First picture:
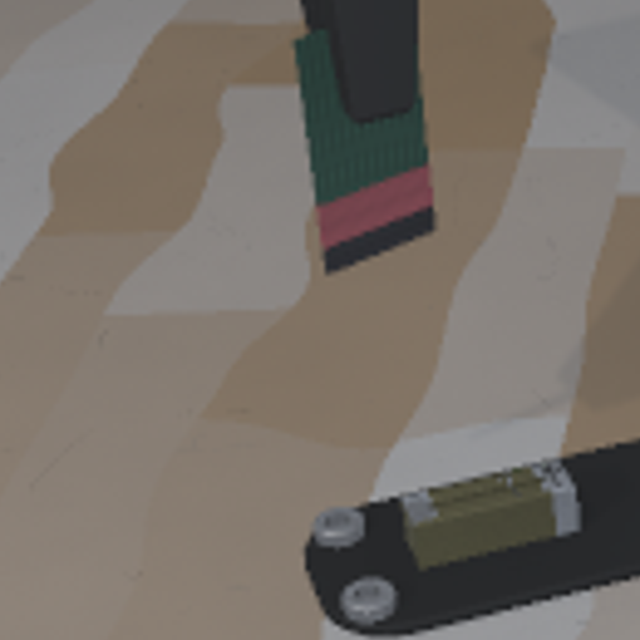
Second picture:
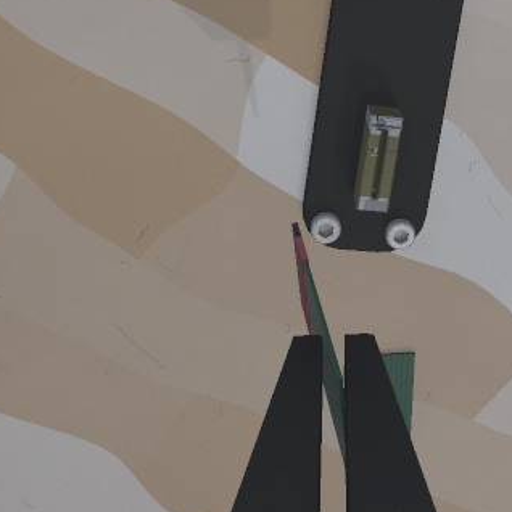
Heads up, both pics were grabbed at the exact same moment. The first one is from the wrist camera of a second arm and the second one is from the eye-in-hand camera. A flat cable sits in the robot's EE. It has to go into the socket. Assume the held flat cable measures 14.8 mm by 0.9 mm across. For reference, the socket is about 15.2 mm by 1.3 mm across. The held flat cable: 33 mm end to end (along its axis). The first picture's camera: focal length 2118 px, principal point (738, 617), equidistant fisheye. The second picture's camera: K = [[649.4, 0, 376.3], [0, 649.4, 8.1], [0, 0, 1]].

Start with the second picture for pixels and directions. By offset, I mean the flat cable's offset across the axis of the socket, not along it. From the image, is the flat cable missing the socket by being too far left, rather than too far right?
Yes
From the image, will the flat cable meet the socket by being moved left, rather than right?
No
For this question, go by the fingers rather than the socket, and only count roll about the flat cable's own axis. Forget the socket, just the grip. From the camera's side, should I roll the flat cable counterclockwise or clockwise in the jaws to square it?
clockwise
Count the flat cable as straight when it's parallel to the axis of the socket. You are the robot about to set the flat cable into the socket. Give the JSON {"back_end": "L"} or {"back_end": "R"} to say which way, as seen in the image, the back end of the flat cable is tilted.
{"back_end": "R"}
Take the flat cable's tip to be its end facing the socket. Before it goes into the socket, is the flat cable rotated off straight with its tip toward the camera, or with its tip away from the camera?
It's rotated with its tip toward the camera.
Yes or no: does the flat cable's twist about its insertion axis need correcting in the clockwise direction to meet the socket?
Yes
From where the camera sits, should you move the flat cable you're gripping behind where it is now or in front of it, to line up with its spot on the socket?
In front
